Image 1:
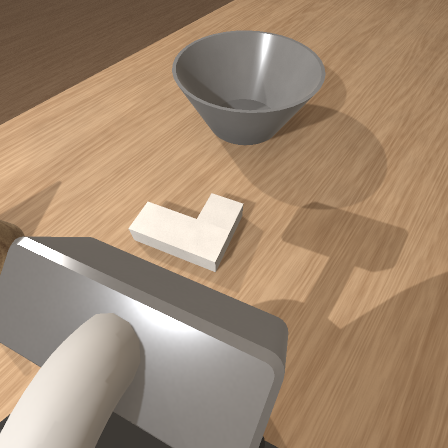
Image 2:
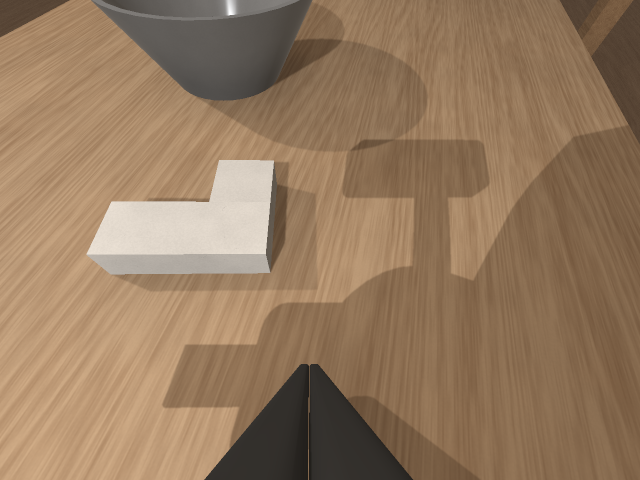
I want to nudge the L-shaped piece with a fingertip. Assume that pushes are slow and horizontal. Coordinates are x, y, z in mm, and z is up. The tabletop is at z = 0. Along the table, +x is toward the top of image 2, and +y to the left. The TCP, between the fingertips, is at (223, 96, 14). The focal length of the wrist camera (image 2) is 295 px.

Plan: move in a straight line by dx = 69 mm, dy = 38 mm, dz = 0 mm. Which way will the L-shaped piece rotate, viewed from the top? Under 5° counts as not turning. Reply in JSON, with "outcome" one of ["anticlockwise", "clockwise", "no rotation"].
{"outcome": "anticlockwise"}

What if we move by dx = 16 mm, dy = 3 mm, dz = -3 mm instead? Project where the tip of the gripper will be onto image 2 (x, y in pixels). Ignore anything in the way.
(302, 328)

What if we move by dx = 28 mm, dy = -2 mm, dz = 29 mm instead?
(318, 260)

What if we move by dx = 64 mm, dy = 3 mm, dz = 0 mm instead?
(305, 224)
